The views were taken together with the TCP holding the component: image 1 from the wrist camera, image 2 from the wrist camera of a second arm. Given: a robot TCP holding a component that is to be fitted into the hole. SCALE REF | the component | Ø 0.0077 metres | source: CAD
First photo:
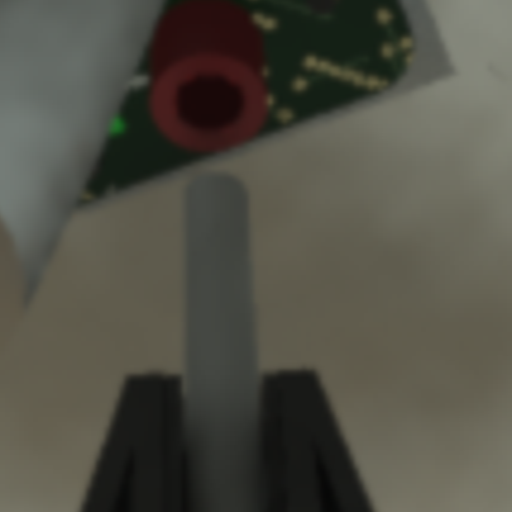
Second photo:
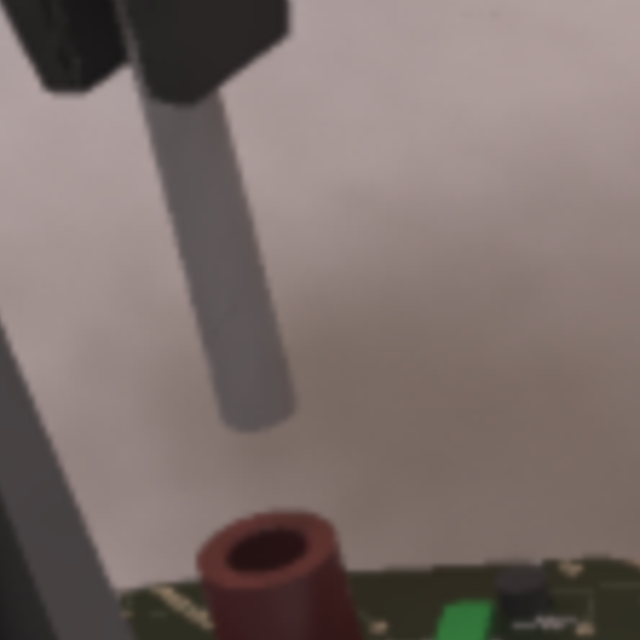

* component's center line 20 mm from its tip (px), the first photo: (219, 310)
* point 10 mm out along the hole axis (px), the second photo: (244, 461)
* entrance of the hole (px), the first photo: (209, 104)
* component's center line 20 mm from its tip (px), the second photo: (214, 231)

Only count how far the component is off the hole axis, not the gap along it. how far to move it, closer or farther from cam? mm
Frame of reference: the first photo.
closer, 4.3 mm

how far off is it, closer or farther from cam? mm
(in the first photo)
farther, 4.3 mm
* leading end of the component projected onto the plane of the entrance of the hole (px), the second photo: (288, 525)
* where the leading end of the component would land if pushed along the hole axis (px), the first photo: (213, 133)
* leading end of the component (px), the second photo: (259, 411)
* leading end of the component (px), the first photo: (215, 198)
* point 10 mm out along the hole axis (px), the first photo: (211, 153)
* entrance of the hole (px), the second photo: (266, 548)
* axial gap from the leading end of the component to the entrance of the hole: 13.0 mm

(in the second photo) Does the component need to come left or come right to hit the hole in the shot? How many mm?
Left, 2.7 mm

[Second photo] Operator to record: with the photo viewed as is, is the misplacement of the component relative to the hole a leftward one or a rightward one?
Rightward
